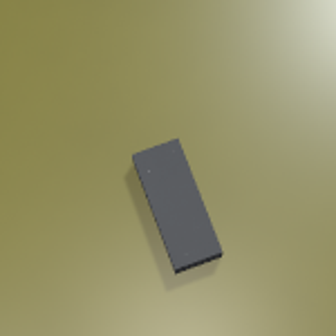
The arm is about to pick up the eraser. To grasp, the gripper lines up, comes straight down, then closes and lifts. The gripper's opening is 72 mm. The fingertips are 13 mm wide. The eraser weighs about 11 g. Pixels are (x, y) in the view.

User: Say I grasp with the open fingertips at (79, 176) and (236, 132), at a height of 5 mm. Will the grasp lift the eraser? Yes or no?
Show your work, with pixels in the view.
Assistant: Way in: clear.
The fingers overlap it by 7 mm from their tips.
Width at the pads: 21 mm
Once gripped, the pads press on it head-on.
Weight: about 11 g
Center of mass: (176, 205), 24 mm horizontally from the middle of where it's gripped
The pads can hold that.
Answer: Yes
